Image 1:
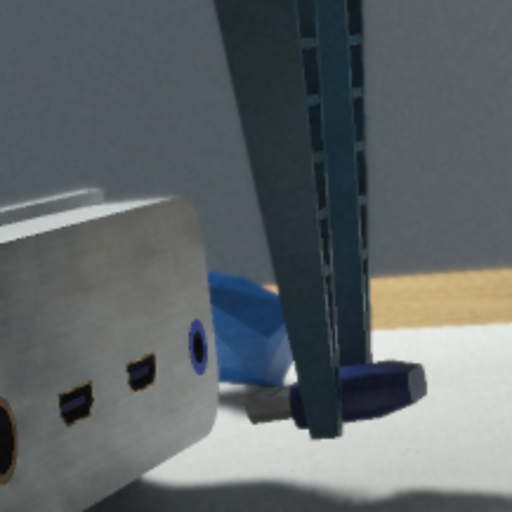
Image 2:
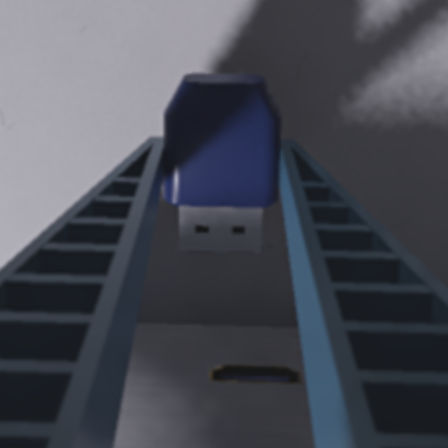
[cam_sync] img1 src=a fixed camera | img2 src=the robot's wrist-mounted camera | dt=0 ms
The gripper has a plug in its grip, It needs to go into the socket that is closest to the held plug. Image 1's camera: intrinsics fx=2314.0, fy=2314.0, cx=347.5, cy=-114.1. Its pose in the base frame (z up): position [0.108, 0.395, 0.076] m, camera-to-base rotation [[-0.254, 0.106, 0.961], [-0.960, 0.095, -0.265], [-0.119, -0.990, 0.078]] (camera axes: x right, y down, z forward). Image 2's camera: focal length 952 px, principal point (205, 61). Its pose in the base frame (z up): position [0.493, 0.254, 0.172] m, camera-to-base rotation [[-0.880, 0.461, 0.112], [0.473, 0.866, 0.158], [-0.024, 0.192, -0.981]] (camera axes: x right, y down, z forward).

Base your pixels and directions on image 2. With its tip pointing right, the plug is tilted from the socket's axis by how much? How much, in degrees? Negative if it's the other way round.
0
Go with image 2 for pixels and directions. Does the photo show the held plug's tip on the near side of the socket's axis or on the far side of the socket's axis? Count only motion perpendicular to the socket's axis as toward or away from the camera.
Far side
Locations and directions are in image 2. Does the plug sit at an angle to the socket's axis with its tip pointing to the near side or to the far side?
Far side
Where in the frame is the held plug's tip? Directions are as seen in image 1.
(257, 407)
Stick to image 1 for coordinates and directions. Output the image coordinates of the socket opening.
(142, 373)
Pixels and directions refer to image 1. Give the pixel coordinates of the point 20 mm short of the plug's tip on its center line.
(362, 391)
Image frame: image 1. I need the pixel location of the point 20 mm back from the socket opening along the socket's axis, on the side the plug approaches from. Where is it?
(247, 364)
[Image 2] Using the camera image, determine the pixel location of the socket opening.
(255, 373)
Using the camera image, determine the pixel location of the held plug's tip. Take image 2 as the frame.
(219, 247)
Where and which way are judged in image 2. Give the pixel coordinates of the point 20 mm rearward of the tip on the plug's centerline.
(222, 136)
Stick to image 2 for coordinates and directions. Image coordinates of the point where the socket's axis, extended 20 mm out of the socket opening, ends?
(258, 261)
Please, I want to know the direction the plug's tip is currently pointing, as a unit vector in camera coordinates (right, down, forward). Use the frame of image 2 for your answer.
[-0.01, 0.97, 0.25]
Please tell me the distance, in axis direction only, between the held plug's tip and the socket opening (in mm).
19
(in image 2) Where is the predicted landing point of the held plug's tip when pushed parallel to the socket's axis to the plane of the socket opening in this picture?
(217, 347)
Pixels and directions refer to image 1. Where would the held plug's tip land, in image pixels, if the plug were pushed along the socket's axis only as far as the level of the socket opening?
(159, 415)
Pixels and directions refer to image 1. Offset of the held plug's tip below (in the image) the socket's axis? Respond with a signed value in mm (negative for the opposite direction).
8
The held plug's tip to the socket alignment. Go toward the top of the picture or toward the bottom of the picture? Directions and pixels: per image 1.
Up
